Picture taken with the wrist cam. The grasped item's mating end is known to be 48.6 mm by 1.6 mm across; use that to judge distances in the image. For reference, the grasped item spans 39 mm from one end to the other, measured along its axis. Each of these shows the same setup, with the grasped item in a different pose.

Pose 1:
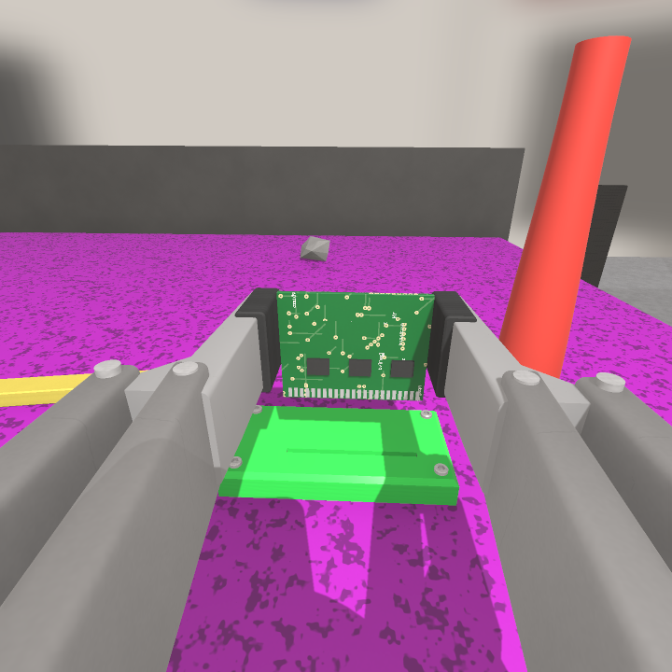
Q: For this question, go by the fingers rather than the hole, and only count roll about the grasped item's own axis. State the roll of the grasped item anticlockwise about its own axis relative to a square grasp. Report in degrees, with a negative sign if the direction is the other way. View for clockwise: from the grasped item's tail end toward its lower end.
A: 0

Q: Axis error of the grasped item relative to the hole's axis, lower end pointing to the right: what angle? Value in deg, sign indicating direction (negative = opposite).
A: 0
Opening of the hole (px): x=351, y=452

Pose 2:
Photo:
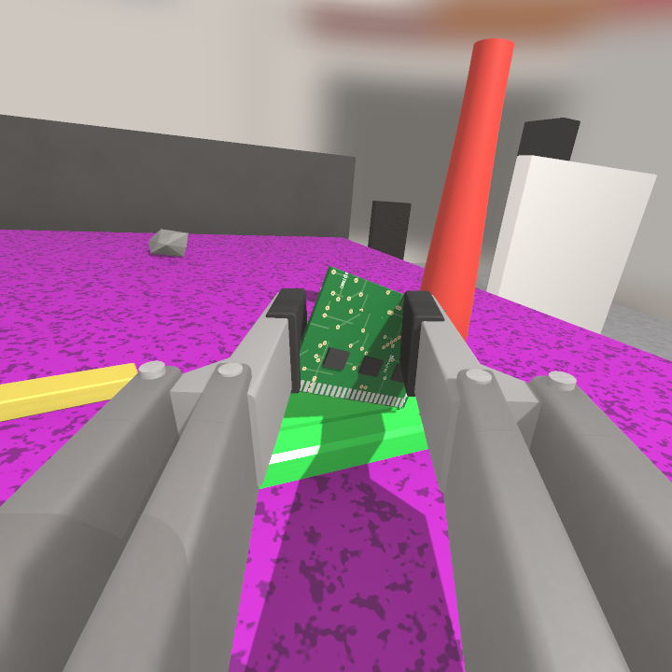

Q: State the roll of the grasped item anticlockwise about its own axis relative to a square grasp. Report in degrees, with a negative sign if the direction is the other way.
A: 32

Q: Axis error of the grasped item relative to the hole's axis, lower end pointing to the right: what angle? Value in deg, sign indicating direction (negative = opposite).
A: -16
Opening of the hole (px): x=340, y=418
